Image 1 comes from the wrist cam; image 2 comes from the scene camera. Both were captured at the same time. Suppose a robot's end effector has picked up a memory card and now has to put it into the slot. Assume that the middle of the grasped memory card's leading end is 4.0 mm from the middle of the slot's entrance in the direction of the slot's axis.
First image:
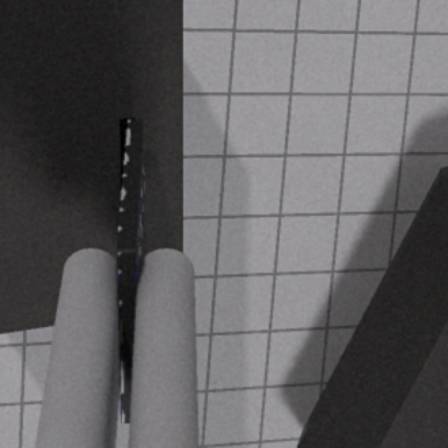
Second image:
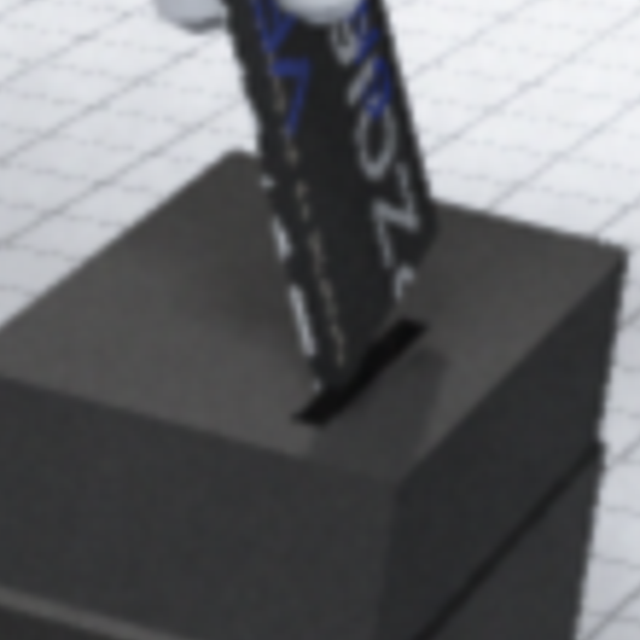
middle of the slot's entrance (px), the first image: [128, 199]
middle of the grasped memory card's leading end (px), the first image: [137, 196]
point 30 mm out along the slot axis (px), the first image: [199, 284]
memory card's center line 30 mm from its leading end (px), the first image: [128, 330]
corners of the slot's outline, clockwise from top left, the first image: [119, 118], [136, 117], [137, 276], [121, 279]
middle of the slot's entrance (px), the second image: [363, 371]
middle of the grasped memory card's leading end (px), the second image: [380, 309]
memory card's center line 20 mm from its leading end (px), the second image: [315, 42]
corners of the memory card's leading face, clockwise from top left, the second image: [413, 235], [441, 233], [346, 388], [316, 390]
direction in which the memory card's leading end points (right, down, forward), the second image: [0.24, 0.94, 0.24]
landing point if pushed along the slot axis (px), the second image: [372, 364]
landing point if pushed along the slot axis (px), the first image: [129, 187]
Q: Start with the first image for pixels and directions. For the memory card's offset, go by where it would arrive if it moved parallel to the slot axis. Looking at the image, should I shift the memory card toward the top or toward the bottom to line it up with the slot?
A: Shift it toward the bottom of the image.
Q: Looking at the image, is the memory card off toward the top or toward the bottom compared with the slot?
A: It's off toward the top of the image.
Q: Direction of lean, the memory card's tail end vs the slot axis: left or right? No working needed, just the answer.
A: left
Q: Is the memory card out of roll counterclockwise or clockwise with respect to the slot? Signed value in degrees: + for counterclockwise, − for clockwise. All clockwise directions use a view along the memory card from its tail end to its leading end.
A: 2
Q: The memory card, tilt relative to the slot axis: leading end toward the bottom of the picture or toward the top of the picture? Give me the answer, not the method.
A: up
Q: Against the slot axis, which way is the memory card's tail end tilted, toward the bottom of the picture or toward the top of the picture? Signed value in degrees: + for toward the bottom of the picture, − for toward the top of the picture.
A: 10
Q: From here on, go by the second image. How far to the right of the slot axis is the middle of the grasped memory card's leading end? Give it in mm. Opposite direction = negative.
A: 0.6
